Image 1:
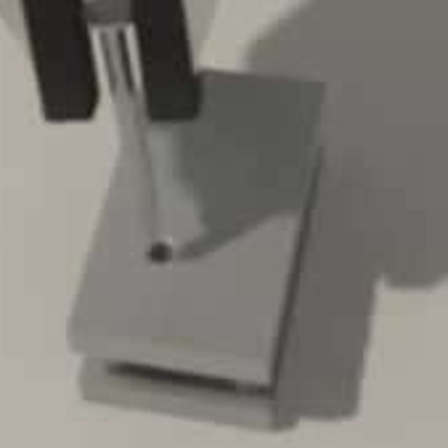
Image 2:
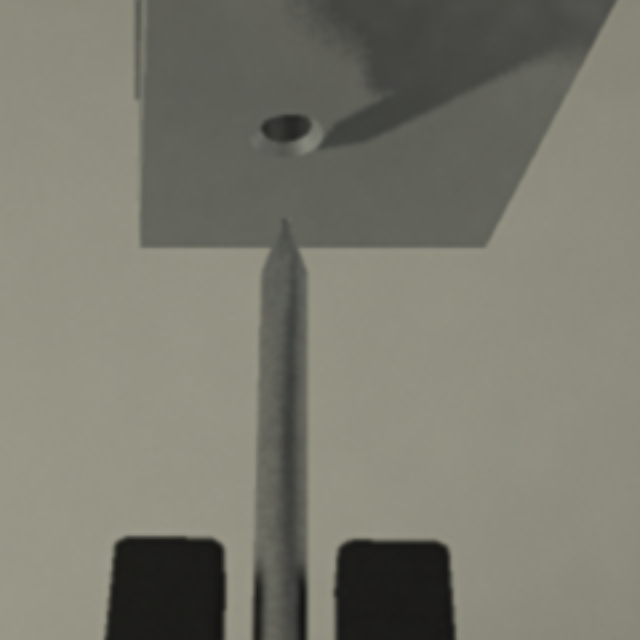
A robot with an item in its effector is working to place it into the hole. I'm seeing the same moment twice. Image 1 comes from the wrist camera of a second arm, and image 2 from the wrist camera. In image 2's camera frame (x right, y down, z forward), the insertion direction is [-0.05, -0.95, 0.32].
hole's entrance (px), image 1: (160,249)
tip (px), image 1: (152,244)
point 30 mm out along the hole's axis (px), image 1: (146,143)
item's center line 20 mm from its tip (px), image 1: (136,157)
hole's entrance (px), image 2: (287,136)
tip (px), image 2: (285,221)
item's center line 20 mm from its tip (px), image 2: (282,419)
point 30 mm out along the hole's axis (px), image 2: (312,469)
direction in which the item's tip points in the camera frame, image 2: [0.03, -0.88, 0.48]
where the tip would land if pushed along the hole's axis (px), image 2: (280,158)
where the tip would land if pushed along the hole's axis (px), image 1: (155,264)

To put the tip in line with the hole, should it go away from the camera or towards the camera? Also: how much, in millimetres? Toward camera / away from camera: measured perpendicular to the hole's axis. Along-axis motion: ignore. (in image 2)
3.1 mm towards

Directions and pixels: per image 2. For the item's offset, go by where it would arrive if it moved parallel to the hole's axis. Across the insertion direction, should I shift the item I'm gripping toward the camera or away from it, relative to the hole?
I should shift it toward the camera.

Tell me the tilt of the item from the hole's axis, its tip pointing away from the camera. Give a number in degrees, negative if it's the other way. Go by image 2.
10.3

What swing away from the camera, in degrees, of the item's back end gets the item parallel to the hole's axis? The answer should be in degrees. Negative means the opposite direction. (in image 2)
10.3

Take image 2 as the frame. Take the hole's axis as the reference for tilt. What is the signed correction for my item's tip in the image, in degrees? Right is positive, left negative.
-3.8°

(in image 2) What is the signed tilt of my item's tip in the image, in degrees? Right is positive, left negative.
3.8°

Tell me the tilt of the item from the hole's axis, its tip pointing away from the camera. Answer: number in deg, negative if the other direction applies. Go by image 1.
-10.8
